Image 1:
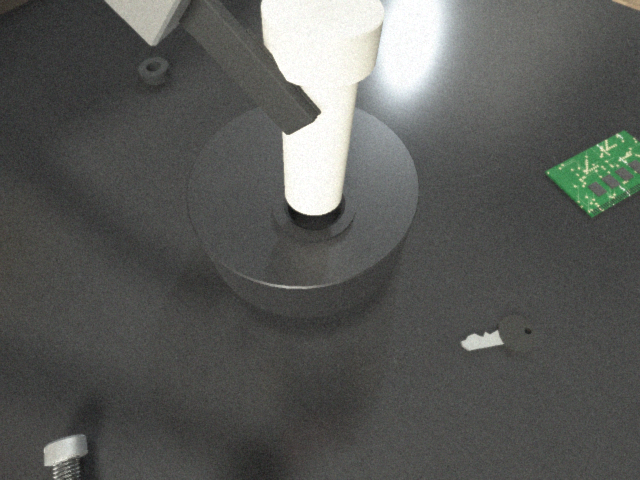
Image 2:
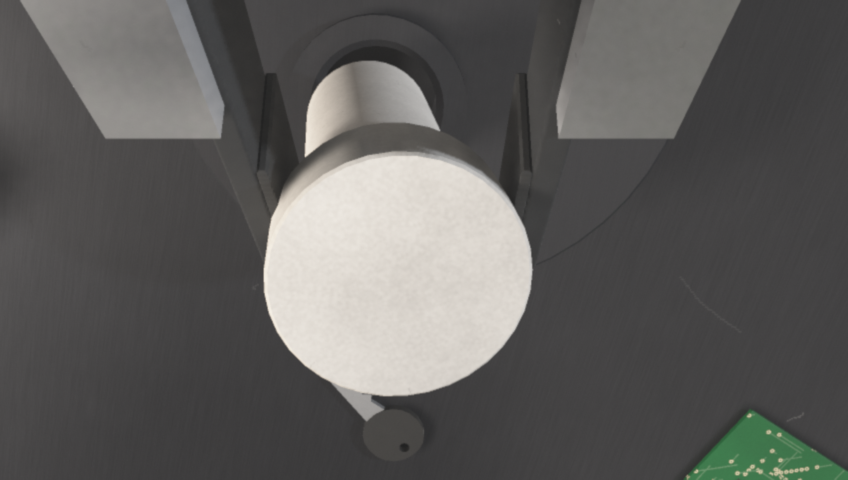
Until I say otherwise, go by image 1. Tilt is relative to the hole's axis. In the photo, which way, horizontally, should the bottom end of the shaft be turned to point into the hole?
Right

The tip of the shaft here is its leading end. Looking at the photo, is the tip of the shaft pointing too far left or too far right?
It's pointing too far left.

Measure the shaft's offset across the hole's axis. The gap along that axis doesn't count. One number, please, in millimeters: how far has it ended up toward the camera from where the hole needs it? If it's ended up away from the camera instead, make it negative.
+1.7 mm

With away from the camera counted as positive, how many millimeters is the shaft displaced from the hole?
-1.7 mm

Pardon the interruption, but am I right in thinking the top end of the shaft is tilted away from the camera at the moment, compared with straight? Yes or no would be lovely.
Yes

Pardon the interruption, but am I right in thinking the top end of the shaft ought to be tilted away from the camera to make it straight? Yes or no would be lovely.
No

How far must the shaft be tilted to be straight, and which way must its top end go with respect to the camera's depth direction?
5.0 degrees, top end toward the camera
